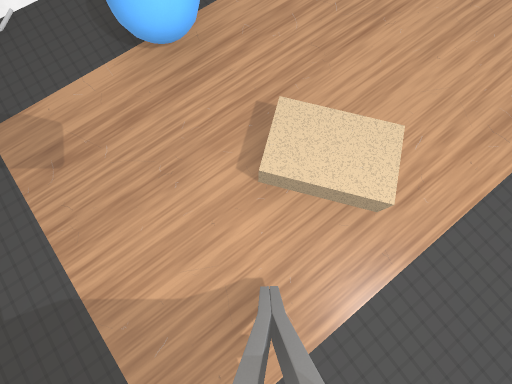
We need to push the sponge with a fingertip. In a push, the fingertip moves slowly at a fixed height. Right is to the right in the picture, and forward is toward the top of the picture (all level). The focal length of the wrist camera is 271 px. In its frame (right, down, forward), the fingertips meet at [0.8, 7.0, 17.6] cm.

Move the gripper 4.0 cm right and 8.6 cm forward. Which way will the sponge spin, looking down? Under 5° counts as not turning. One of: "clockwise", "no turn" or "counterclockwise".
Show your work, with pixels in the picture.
The push goes from [269, 299] to [322, 173].
In the picture, it goes mostly up.
The center of mass is at [328, 154].
The push's line passes through the center of mass.
Pushing up, through the center of mass, slides it with almost no turn.
Answer: no turn

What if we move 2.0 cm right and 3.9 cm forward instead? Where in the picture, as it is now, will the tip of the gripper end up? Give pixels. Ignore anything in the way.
[297, 238]

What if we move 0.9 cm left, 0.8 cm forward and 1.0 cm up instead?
[254, 287]

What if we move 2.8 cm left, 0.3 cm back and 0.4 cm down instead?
[226, 303]

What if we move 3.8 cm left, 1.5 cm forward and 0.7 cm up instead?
[209, 275]
